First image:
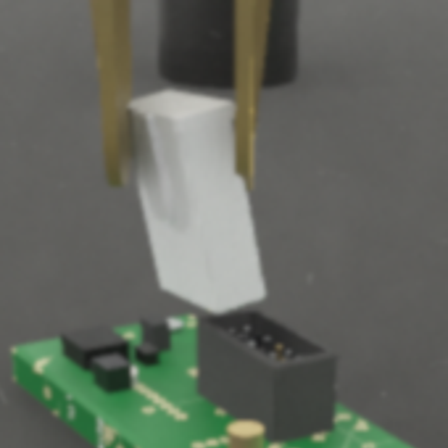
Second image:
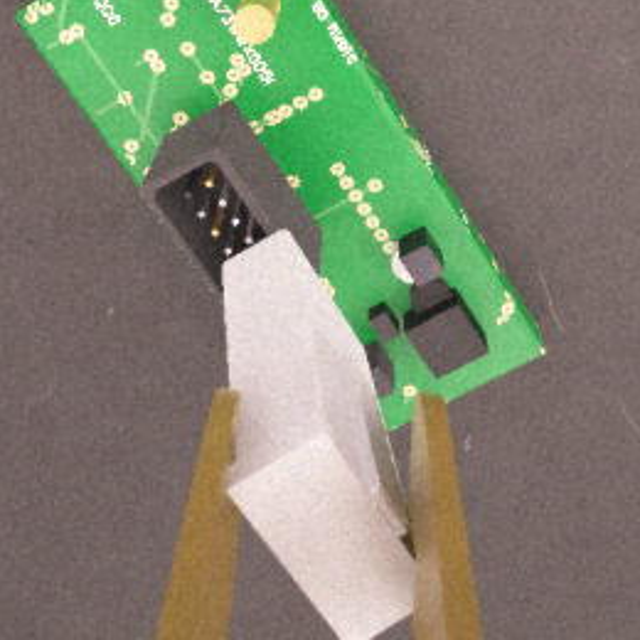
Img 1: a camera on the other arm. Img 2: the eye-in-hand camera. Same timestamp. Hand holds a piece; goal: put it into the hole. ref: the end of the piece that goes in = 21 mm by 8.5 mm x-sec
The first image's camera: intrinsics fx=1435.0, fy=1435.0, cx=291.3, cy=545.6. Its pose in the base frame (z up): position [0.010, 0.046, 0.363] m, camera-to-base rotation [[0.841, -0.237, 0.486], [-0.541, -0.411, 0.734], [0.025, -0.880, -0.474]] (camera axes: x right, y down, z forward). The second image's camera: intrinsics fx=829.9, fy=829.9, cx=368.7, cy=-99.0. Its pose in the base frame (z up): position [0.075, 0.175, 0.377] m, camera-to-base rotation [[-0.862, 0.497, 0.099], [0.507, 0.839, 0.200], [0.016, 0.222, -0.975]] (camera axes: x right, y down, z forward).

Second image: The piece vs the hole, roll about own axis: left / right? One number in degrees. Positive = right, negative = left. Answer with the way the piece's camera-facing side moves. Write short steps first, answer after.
Across its leading end, its midline runs from (263, 327) to (327, 290)
Matched to the hole, that would run from (264, 329) to (326, 288)
So it's rolled about 4° right
So: +4
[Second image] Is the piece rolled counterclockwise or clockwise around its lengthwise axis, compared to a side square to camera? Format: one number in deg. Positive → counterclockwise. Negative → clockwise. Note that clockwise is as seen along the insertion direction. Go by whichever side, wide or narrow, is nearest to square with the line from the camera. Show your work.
Across its leading end, its midline runs from (263, 327) to (327, 290)
Square to the camera, that would run from (259, 318) to (330, 299)
So it's rolled about 19° counterclockwise
So: +19
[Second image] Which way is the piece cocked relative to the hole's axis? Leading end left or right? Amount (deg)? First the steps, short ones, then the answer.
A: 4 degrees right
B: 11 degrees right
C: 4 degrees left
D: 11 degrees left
Leading end at (295, 308)
20 mm back along its center line: (322, 457)
If it were straight, that would be at (280, 458)
The difference has a component of 41.3 px right
At about 10.59 px/mm, that's 41.3 / 10.59 = 3.9 mm
Its rear end leans asin(3.9 / 20) = 11° that way, so its leading end points left
So: D
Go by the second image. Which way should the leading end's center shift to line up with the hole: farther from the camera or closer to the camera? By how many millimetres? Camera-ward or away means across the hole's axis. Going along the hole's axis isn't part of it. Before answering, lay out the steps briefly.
The second image: leading end at (295, 308), hole at (230, 244)
The first image: leading end at (211, 293), hole at (265, 334)
Let g be the gap along the axis, d the offset away from the second image's camera, and s the offset to the right in the second image
s ≈ 8.9 mm
In the second image it looks 5.4 mm out along the axis: 0.59 g + 0.81 d - 0.06 s = 5.4
In the first image it looks 6.2 mm out along the axis: 0.94 g + 0.34 d + 0.05 s = 6.2
Solving: g = 4.7 mm, d = 3.9 mm
So: closer, 3.9 mm
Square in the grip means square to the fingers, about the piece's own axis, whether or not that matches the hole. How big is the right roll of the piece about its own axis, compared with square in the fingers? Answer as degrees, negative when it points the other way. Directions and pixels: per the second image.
-29
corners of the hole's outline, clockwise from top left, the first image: (204, 318), (253, 309), (329, 351), (277, 362)
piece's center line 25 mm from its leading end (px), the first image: (178, 129)
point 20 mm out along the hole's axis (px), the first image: (267, 204)
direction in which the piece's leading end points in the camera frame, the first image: [0.17, 0.87, 0.46]
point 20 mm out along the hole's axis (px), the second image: (200, 372)
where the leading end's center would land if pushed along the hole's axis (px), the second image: (298, 281)
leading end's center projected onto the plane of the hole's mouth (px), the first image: (211, 322)
